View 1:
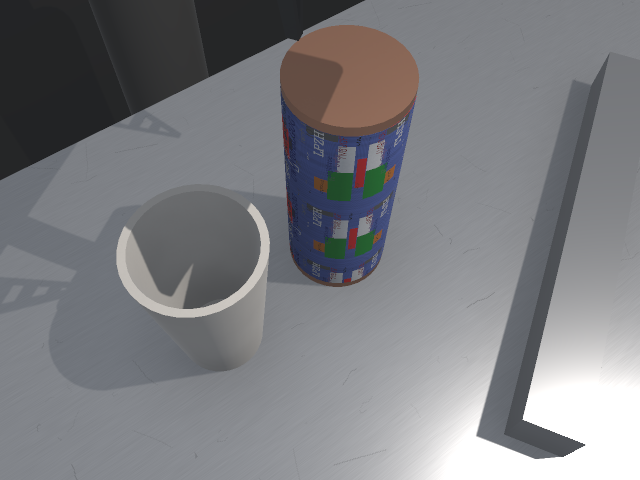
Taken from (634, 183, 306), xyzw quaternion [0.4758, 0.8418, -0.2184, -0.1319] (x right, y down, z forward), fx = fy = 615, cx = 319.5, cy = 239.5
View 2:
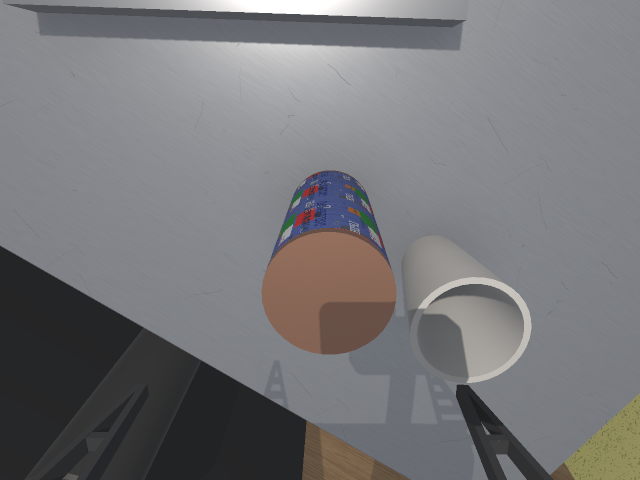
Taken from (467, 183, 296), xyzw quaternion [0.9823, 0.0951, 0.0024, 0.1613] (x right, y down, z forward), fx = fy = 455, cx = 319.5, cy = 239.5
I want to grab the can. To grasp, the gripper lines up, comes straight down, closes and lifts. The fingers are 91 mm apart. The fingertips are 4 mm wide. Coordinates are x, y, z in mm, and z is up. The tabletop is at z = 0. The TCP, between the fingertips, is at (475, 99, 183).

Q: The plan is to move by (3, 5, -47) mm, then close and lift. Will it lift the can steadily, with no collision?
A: No
